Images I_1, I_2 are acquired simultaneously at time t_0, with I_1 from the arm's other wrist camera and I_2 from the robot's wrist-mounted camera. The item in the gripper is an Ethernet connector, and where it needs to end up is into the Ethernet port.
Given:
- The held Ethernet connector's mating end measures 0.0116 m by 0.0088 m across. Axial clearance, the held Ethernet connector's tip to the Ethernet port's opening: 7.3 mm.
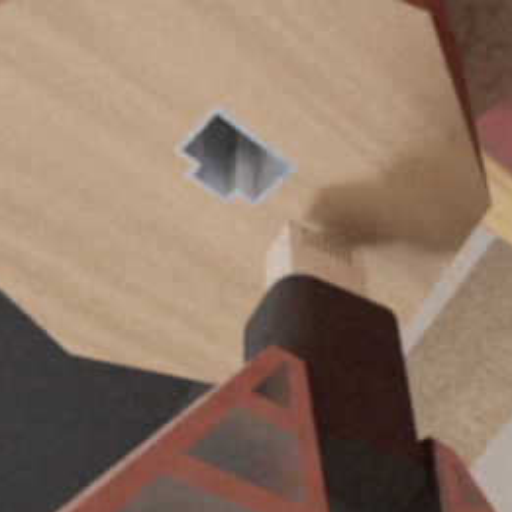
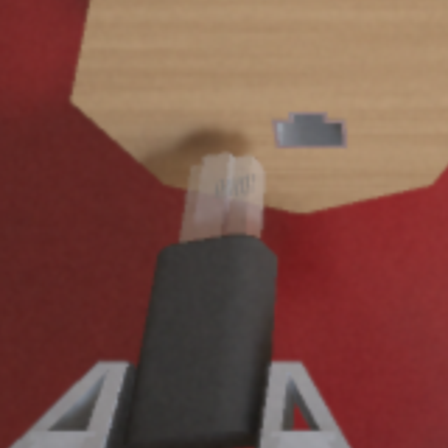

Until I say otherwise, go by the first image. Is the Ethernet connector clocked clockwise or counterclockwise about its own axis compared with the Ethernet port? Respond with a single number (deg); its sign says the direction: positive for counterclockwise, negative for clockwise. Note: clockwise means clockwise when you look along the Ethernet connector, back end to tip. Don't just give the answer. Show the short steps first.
Across its tip, its midline runs from (276, 237) to (349, 269)
Matched to the Ethernet port, that would run from (282, 230) to (343, 275)
So it's rolled about 14° counterclockwise
=> 14
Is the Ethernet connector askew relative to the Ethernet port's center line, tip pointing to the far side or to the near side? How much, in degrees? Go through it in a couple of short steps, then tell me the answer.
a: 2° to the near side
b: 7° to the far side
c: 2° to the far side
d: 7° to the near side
If it were straight, the Ethernet connector would be seen about 44° from end-on
It's seen about 37° from end-on
Its back end leans 44 - 37 = 7° to the near side, so its tip points to the far side
=> b
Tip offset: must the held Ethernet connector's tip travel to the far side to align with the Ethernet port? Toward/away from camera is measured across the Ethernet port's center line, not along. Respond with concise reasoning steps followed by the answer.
The first image: tip at (313, 253), Ethernet port at (236, 159)
The second image: tip at (229, 167), Ethernet port at (310, 133)
Let g be the gap along the axis, d the offset away from the first image's camera, and s the offset to the right in the first image
s ≈ 10.4 mm
In the first image it looks 11.6 mm out along the axis: 0.61 g + 0.79 d - 0.06 s = 11.6
In the second image it looks 6.8 mm out along the axis: 0.83 g - 0.37 d + 0.43 s = 6.8
Solving: g = 7.2 mm, d = 9.9 mm
=> no
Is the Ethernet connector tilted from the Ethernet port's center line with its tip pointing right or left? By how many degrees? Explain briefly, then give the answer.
Tip at (313, 253)
30 mm back along its center line: (327, 415)
If it were straight, that would be at (321, 434)
The difference has a component of 5.3 px right
At about 8.59 px/mm, that's 5.3 / 8.59 = 0.6 mm
Its back end leans asin(0.6 / 30) = 1° that way, so its tip points left
=> 1° left
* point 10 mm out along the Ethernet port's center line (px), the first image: (234, 210)
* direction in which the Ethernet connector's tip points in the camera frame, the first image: [-0.03, -0.78, 0.63]
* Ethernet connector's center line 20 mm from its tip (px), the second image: (215, 286)
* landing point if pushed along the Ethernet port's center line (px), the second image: (236, 132)
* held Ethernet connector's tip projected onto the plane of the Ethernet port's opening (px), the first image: (312, 217)
